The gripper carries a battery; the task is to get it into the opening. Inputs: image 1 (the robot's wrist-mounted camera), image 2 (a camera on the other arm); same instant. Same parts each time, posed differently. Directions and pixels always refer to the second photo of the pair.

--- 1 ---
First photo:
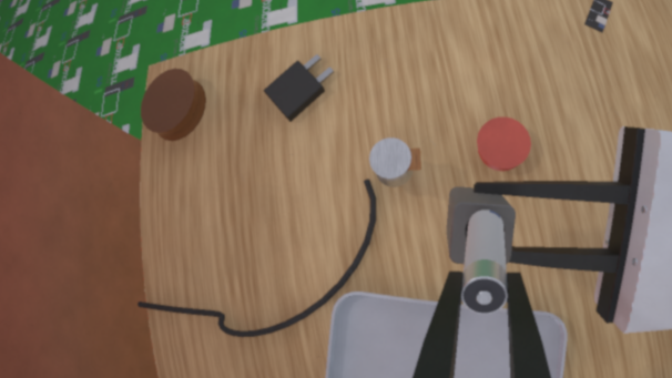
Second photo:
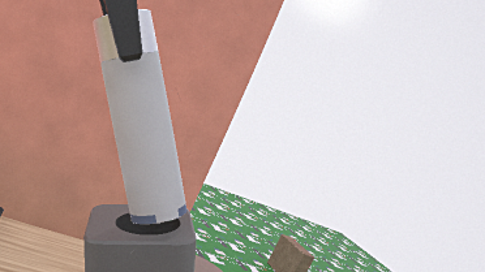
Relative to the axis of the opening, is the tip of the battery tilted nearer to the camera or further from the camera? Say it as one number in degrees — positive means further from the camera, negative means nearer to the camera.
-6
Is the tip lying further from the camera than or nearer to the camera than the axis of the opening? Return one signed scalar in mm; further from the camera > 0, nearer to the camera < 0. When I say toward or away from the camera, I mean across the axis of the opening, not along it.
0.2
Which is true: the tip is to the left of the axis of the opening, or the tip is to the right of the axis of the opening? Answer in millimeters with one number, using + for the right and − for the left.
3.6

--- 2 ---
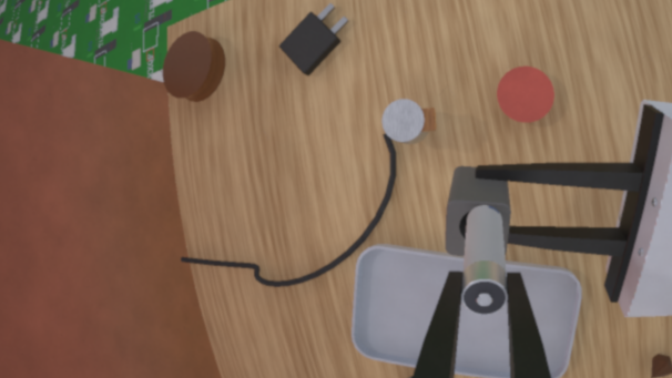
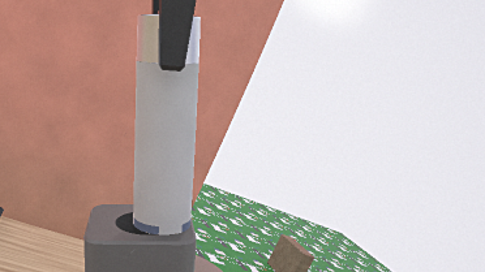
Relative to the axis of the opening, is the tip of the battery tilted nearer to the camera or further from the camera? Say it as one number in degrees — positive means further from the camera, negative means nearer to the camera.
1
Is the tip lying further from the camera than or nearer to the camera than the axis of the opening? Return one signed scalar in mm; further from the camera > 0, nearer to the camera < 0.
-2.4
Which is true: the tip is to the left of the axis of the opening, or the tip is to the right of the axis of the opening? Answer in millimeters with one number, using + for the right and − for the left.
4.5

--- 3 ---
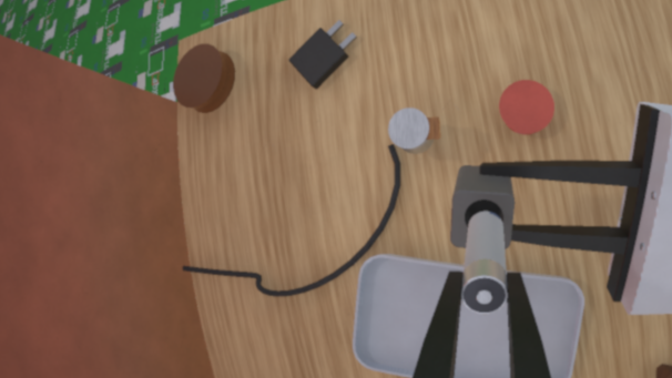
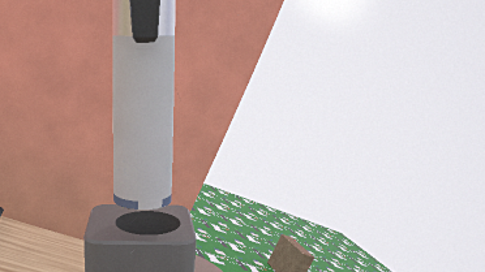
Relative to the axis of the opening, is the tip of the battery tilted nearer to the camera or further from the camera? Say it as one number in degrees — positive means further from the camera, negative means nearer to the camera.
0
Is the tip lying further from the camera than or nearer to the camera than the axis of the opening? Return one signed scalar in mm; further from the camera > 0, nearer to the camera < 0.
-1.2
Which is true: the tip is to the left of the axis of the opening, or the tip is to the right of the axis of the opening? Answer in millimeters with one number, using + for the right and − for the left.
-1.8

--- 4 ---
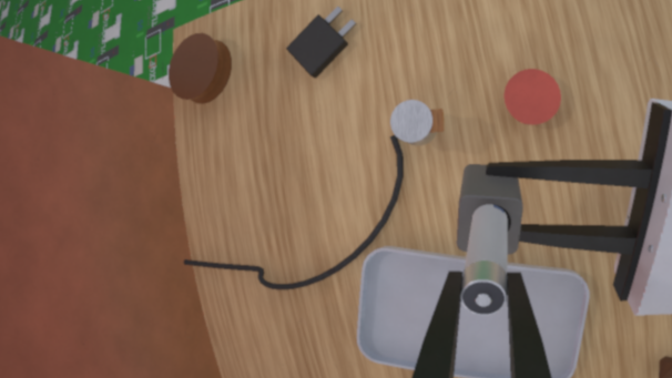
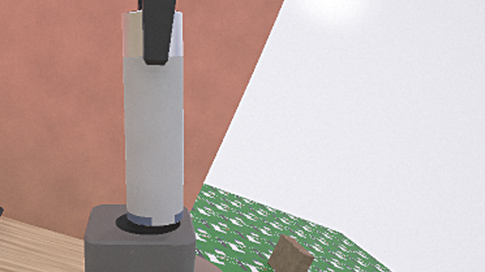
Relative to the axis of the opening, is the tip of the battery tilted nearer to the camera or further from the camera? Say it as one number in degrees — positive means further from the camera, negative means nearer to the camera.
-2
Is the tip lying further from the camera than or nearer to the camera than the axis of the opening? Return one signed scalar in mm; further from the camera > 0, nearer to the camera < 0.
1.1
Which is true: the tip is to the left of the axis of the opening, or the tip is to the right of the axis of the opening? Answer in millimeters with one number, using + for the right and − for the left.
2.3
